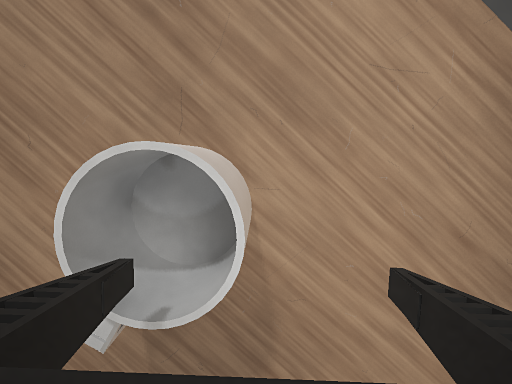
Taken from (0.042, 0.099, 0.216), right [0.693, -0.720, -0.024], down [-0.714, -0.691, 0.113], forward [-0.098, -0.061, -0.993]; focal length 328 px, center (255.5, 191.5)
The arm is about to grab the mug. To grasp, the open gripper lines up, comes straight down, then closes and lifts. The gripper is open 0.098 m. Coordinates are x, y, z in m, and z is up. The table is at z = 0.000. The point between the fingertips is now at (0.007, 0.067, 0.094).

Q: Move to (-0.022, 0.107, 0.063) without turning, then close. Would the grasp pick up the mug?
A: Yes

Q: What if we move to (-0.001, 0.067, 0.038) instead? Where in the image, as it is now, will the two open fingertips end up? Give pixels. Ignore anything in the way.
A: (164, 246) and (340, 252)

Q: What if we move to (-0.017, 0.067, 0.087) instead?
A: (102, 306) and (338, 315)
